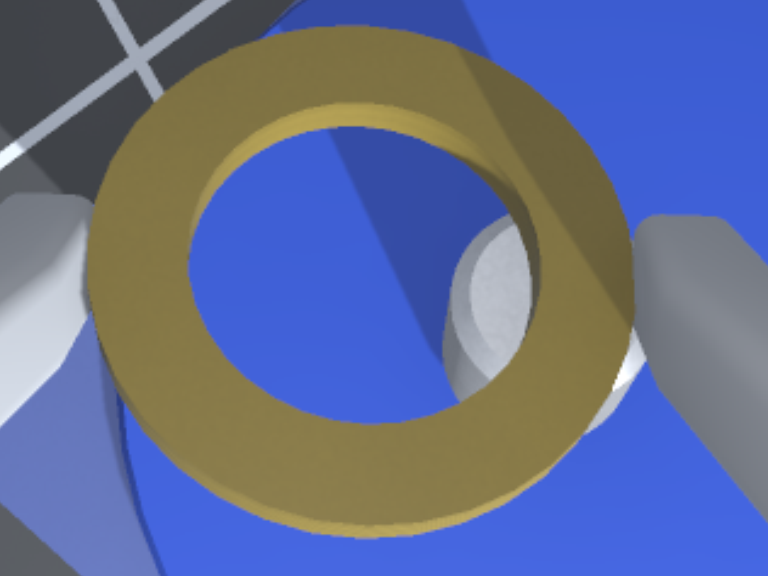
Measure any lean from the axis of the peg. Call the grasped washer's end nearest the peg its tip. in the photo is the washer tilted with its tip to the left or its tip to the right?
left
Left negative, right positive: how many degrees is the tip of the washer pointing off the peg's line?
-5°
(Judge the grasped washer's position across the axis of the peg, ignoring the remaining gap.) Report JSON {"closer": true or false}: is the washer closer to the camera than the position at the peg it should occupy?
{"closer": true}
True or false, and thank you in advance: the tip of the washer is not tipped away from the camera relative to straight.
True
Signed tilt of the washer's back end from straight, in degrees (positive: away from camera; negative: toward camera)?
+6°
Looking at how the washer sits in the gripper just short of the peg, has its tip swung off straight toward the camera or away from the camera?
Its tip has swung 6° toward the camera.
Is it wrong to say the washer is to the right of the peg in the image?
Yes
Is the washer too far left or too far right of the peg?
left
